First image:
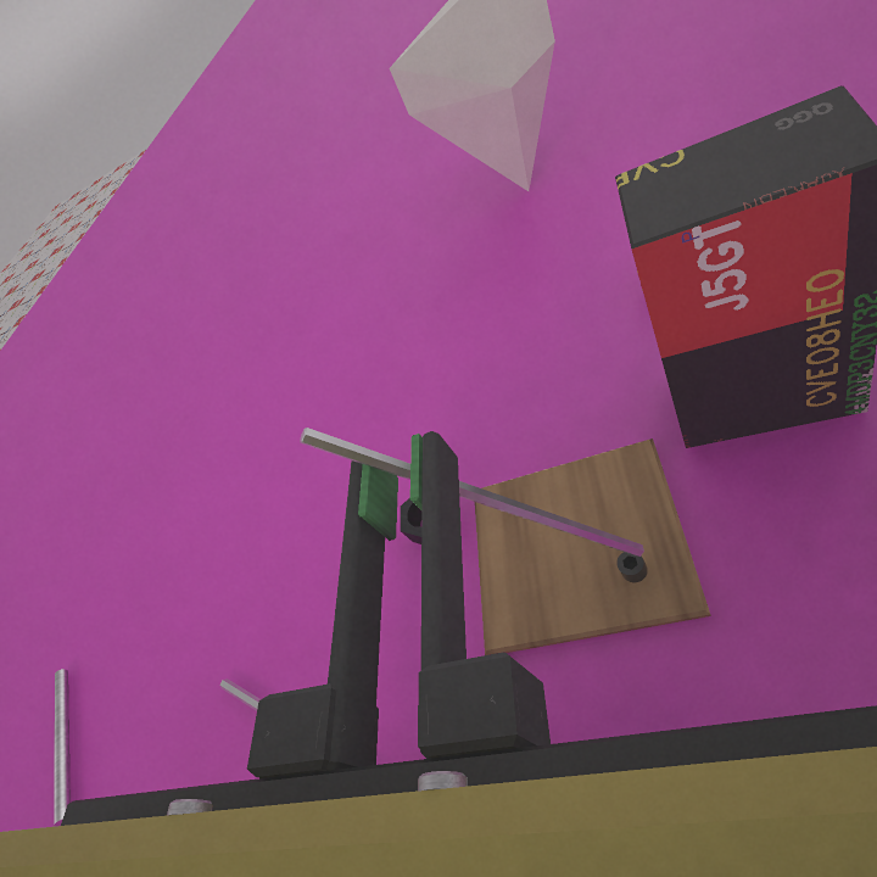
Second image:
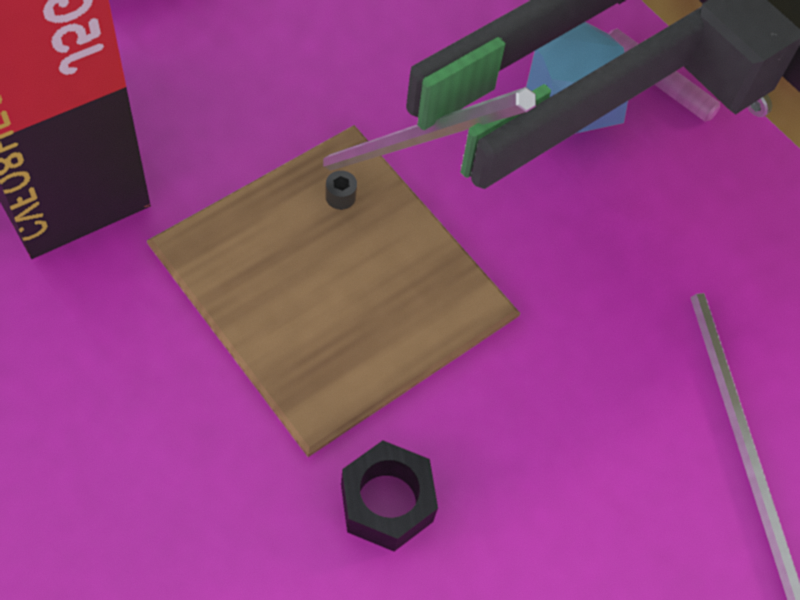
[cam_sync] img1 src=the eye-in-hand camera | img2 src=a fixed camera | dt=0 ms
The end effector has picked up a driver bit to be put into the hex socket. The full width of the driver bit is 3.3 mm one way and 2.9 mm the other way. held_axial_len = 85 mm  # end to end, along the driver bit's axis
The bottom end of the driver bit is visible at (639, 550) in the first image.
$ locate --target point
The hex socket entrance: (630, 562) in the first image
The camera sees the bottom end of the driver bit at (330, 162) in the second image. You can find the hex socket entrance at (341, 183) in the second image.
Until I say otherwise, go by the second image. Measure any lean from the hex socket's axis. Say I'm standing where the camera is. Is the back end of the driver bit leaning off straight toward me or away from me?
Toward
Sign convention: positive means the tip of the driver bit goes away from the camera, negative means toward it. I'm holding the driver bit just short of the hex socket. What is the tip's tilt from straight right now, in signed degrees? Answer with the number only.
28.3
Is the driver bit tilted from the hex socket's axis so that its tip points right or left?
Left
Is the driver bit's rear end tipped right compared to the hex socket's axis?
Yes
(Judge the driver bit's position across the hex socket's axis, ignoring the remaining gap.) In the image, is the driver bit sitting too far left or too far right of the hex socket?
Left
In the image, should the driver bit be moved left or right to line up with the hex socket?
Right
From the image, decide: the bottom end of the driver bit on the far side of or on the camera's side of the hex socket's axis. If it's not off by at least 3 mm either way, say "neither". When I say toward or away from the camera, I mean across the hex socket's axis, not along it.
neither
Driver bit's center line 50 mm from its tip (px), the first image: (463, 490)
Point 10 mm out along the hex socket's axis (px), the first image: (620, 545)
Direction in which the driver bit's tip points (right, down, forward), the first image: [0.86, 0.33, 0.38]
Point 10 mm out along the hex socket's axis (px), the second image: (343, 154)
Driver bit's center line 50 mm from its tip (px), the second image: (425, 131)
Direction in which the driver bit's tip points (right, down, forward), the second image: [-0.37, -0.01, 0.93]
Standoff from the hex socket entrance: 3.9 mm
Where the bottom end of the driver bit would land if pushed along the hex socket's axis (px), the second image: (329, 173)
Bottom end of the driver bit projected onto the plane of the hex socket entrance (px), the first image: (642, 557)
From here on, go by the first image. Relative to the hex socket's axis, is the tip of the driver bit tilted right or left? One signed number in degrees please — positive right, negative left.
31.8
